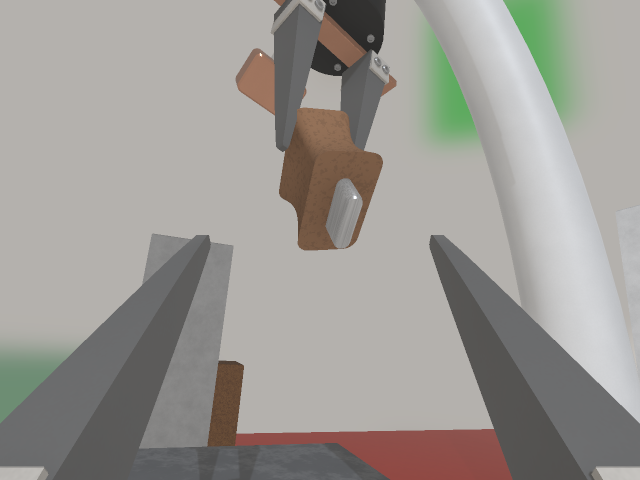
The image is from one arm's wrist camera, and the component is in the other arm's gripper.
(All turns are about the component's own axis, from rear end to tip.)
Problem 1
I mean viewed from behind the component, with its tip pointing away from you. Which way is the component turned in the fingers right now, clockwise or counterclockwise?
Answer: clockwise
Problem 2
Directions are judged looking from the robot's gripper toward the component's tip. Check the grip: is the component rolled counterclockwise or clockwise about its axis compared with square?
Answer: clockwise
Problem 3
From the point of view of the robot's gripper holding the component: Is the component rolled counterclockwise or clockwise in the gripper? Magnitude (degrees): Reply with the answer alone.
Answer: clockwise, 29°
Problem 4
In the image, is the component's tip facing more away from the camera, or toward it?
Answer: toward
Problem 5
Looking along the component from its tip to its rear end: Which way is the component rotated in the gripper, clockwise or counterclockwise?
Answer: counterclockwise
